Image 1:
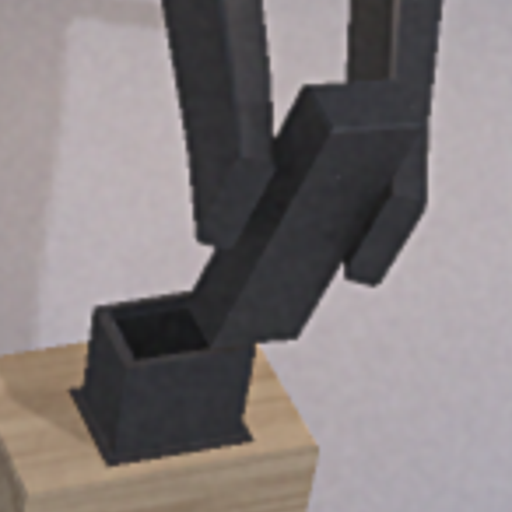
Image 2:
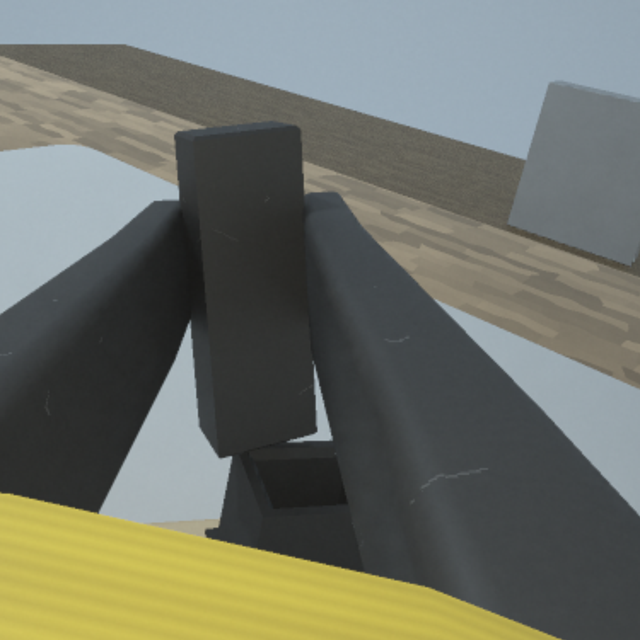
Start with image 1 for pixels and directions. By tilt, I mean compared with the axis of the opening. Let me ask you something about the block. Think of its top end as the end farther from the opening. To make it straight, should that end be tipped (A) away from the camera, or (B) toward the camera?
A
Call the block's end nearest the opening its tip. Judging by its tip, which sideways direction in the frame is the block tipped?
Left
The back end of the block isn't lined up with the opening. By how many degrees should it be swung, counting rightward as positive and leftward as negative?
-14.5°
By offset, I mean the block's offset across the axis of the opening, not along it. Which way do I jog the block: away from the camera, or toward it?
away
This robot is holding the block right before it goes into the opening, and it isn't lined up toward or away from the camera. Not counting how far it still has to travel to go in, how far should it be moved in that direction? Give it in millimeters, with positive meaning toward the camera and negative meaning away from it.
-1.5 mm
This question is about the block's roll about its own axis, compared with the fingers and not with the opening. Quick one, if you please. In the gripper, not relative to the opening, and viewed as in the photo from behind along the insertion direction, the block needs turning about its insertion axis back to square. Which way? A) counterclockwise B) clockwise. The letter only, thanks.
B
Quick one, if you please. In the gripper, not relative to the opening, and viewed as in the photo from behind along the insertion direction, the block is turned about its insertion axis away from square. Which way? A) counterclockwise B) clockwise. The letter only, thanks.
A
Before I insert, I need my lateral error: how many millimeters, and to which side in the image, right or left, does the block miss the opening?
12.5 mm, right
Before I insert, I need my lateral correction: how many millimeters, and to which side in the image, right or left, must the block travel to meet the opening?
12.5 mm, left
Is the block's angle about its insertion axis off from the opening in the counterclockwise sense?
Yes.
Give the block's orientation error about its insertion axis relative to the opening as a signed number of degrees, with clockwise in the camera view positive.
-4.8°
